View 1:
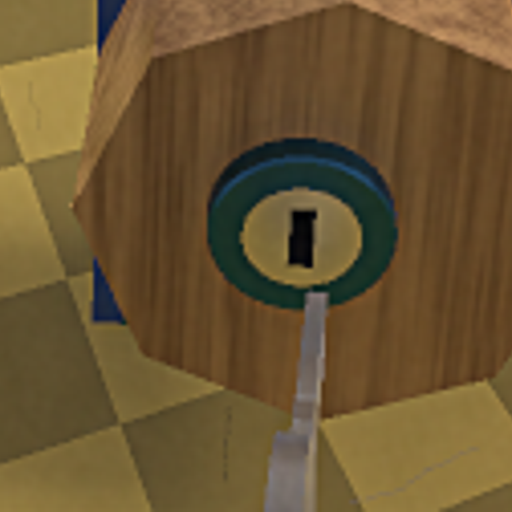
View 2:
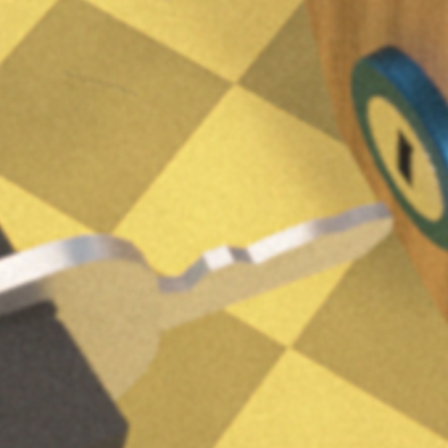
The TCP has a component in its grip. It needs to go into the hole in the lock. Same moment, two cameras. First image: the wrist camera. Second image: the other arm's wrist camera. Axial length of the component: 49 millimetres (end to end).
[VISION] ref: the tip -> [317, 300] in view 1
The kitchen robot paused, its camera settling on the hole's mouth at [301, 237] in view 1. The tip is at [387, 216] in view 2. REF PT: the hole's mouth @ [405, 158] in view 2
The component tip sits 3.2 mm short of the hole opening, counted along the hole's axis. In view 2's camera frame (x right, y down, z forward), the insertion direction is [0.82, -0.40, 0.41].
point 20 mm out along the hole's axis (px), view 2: [223, 259]
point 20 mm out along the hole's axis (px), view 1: [309, 405]
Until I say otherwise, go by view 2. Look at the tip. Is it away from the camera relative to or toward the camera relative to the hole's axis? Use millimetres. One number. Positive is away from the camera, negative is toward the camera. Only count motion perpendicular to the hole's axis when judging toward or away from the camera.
+4
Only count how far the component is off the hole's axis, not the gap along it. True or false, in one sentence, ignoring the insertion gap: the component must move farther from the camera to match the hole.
False, it must not move farther from the camera.
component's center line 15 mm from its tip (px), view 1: [305, 416]
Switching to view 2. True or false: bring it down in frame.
False
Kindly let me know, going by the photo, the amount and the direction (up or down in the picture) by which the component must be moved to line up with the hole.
Up, 4 mm
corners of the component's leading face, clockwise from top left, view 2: [383, 201], [392, 217], [391, 230], [382, 215]
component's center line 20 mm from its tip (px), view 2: [194, 287]
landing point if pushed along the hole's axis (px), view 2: [415, 200]
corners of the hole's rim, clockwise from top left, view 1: [291, 208], [316, 209], [312, 267], [287, 265]
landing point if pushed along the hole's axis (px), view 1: [315, 276]
